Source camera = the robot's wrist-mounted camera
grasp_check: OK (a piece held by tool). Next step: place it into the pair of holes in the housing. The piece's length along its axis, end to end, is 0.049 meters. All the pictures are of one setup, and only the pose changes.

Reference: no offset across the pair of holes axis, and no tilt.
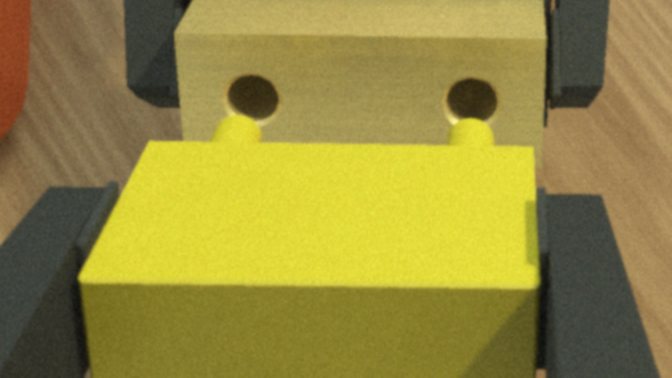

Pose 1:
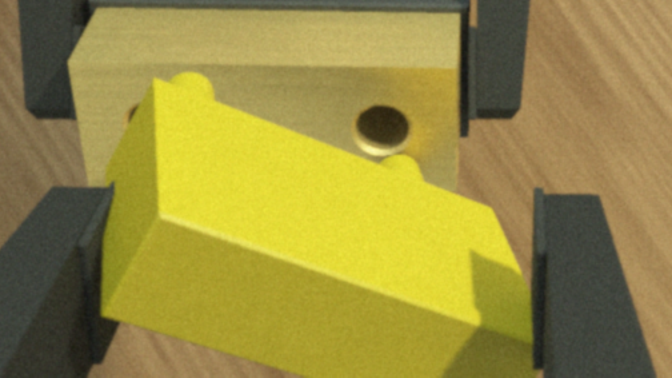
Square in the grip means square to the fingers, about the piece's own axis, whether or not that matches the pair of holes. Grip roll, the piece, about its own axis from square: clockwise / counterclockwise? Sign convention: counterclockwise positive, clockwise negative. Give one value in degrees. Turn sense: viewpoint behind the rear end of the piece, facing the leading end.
-30

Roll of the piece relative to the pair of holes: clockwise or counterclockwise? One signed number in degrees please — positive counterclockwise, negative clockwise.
-31

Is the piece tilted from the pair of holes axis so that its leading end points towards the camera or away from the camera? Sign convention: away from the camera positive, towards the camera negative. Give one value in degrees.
+9

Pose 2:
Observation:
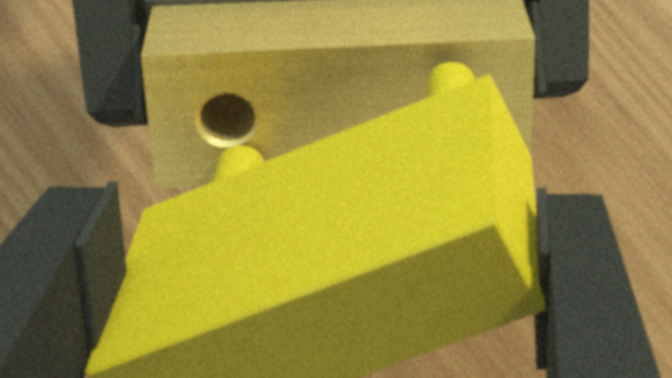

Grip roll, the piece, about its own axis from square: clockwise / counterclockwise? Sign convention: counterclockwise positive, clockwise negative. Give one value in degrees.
+24

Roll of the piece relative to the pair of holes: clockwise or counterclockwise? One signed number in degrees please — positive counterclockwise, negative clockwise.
+25

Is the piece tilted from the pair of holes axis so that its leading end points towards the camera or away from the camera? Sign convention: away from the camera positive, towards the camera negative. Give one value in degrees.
0

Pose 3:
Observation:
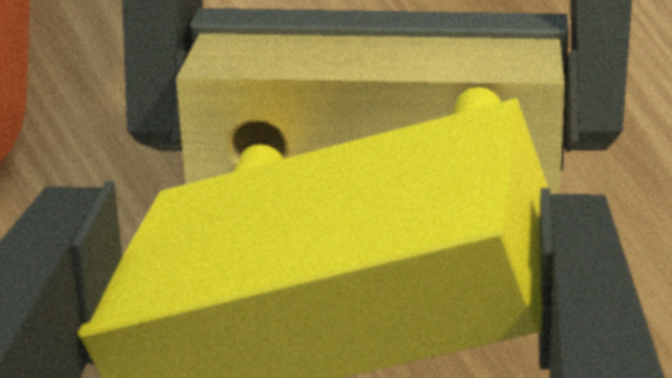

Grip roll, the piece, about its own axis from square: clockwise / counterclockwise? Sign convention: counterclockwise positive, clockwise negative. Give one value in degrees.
+19

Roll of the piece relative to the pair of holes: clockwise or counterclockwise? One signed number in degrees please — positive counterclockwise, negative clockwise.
+19

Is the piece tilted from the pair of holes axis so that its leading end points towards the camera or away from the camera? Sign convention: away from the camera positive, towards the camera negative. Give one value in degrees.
-1

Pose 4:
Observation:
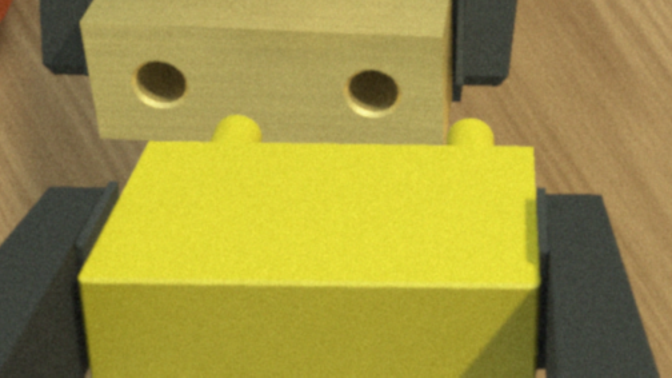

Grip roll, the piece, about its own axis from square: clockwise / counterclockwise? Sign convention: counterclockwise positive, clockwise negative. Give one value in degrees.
0

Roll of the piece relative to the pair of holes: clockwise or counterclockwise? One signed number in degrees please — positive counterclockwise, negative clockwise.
0

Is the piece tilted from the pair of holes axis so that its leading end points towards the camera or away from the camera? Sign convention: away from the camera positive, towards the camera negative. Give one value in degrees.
+9

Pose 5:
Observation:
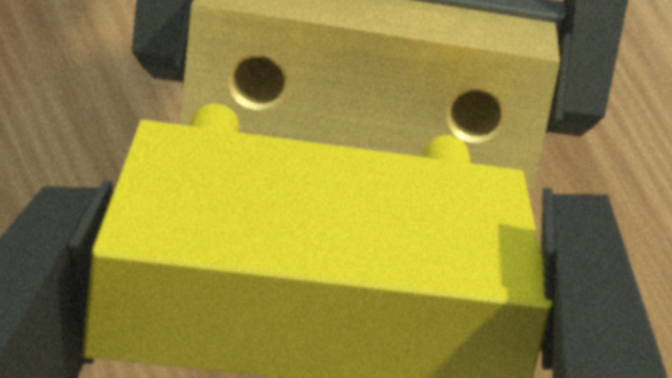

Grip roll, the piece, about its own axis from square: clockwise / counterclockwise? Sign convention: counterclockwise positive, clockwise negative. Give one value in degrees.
-10

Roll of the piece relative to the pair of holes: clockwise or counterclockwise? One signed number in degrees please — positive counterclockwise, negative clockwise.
-2

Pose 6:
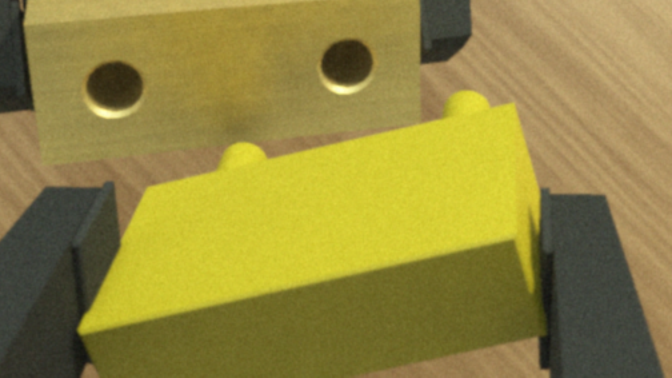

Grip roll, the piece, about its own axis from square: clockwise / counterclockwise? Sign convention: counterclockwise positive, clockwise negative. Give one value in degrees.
+15

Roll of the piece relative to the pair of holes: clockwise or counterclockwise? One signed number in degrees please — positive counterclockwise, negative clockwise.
+15

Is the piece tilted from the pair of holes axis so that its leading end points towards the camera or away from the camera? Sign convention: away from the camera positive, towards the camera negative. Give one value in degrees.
+3

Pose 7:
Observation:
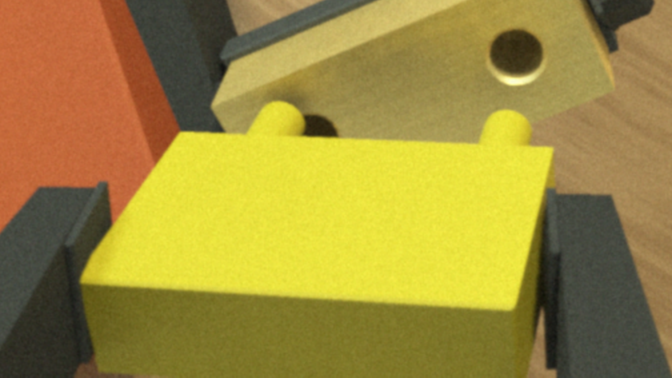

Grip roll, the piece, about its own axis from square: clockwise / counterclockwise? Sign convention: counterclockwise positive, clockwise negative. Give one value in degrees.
+4

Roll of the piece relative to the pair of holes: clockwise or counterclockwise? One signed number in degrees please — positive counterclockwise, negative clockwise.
-21

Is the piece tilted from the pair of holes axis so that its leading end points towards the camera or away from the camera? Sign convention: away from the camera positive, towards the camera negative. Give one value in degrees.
-6
